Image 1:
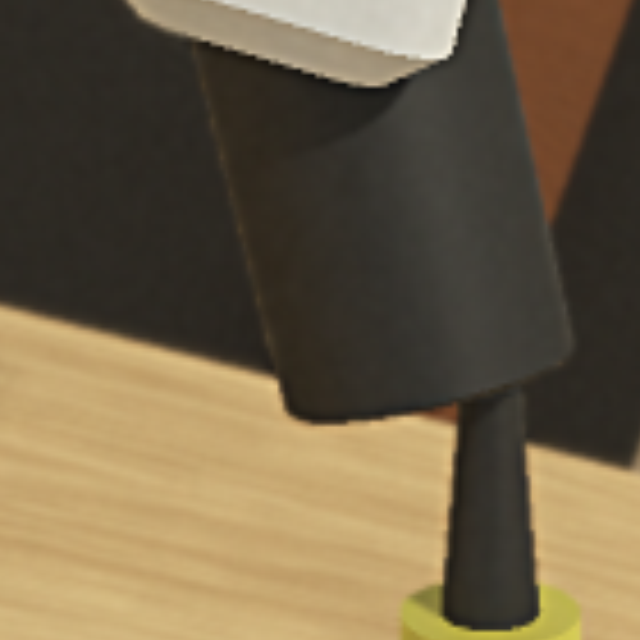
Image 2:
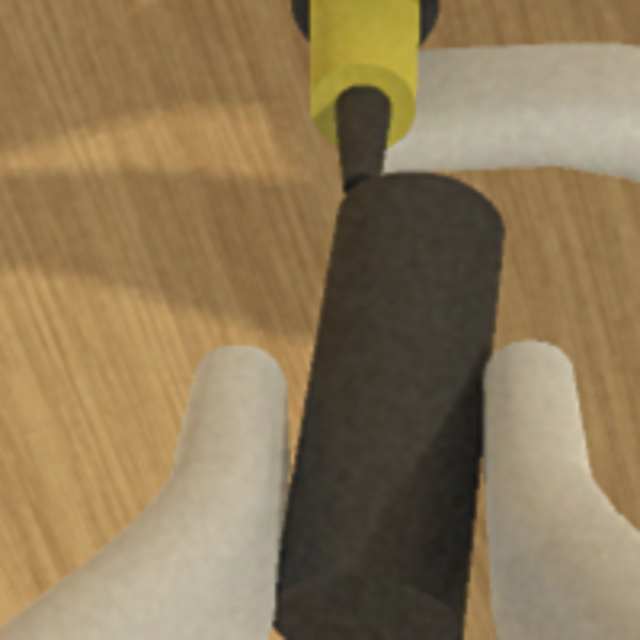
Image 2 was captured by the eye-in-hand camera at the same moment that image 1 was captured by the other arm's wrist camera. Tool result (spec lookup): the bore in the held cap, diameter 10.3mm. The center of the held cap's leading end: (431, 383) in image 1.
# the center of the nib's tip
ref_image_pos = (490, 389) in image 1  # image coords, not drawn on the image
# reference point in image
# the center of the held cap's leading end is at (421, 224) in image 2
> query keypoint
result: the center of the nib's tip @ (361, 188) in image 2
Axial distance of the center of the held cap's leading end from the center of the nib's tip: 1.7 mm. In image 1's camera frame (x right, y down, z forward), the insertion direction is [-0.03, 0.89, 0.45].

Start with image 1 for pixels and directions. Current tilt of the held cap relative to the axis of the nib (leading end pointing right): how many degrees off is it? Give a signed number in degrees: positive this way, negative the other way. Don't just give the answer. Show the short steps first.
Leading end at (431, 383)
10 mm back along its center line: (377, 154)
If it were straight, that would be at (428, 154)
The difference has a component of 52.5 px left
At about 23.86 px/mm, that's 52.5 / 23.86 = 2.2 mm
Its back end leans asin(2.2 / 10) = 13° that way, so its leading end points right
=> +13

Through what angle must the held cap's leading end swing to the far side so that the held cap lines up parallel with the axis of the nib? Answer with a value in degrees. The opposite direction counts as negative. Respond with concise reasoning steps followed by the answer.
If it were straight, the held cap would be seen about 71° from end-on
It's seen about 80° from end-on
Its back end leans 80 - 71 = 9° to the far side, so its leading end points to the near side
=> +9

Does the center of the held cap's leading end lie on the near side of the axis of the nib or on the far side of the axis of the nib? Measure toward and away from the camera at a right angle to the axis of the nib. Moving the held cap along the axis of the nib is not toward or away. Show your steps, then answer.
Image 1: leading end at (431, 383), nib at (490, 389)
Image 2: leading end at (421, 224), nib at (361, 188)
Let g be the gap along the axis, d the offset away from image 1's camera, and s the offset to the right in image 1
s ≈ -2.6 mm
In image 1 it looks 0.2 mm out along the axis: 0.95 g + 0.32 d = 0.2
In image 2 it looks 4.6 mm across the axis (right is positive): -0.99 d - 0.14 s = 4.6
Solving: g = 1.7 mm, d = -4.3 mm
=> Near side
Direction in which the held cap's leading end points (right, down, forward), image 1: [0.20, 0.92, 0.33]
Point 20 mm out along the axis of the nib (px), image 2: (357, 361)
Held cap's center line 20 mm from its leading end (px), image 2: (391, 444)
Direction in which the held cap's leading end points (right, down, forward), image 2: [0.10, -0.81, 0.58]
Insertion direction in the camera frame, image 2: [-0.02, -0.65, 0.76]
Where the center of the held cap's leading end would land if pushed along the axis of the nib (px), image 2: (420, 211)
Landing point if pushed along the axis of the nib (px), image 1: (431, 420)

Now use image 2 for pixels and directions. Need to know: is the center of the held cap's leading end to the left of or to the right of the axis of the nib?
Right

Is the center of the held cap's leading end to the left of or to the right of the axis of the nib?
Right
